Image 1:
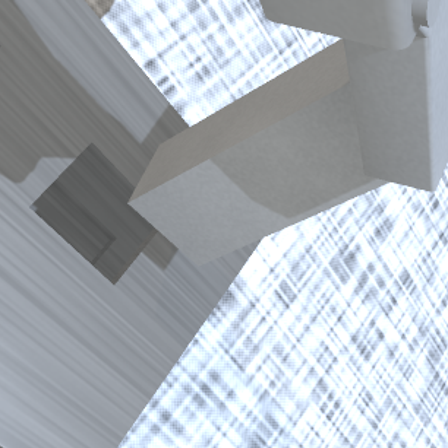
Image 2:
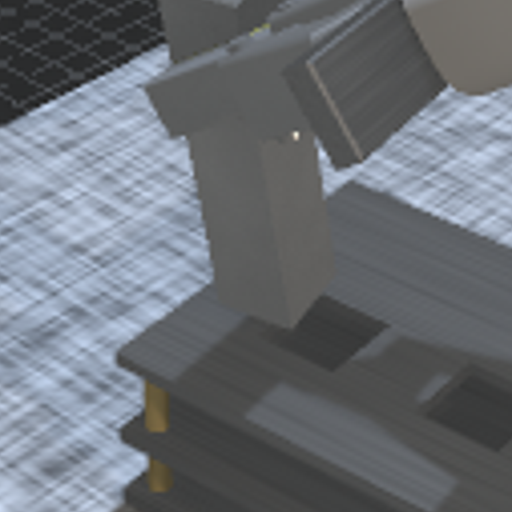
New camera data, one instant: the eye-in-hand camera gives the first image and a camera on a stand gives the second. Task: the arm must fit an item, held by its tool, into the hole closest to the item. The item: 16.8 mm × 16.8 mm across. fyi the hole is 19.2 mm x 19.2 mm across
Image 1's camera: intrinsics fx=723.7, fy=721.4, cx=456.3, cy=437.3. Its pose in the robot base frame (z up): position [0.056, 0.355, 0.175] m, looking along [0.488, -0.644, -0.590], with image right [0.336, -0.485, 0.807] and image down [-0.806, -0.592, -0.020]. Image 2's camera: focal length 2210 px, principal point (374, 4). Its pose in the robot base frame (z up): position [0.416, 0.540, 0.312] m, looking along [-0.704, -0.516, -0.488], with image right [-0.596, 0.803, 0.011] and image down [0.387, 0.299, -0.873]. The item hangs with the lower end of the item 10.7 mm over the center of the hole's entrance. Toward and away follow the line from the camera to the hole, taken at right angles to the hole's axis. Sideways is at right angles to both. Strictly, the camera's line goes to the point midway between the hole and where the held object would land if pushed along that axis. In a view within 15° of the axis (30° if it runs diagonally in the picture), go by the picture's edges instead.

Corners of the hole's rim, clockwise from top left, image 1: (91, 142), (166, 220), (114, 285), (29, 207)
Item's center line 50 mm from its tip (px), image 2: (245, 102)
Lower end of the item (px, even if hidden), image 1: (176, 207)
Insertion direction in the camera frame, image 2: [-0.01, 0.87, 0.49]
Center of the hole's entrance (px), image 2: (323, 330)
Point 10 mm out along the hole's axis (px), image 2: (323, 290)
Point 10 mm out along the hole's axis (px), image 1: (131, 203)

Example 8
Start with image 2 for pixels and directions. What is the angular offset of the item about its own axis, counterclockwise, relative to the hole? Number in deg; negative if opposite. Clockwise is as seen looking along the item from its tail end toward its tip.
+5.6

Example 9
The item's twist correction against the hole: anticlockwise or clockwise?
The twist correction is clockwise.
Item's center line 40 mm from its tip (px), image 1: (334, 126)

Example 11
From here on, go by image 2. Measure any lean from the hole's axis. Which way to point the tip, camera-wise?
Toward the camera.

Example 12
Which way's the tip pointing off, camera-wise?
Away from the camera.
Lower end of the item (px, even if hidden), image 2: (278, 291)
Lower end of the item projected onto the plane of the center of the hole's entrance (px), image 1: (145, 218)

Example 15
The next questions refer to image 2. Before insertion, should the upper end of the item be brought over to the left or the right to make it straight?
right
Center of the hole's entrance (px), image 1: (103, 214)
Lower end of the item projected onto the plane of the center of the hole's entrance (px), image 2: (279, 334)

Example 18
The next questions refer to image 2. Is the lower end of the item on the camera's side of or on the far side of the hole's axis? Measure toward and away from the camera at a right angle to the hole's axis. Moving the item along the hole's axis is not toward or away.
Camera's side

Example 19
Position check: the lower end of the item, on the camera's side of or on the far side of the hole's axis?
Camera's side
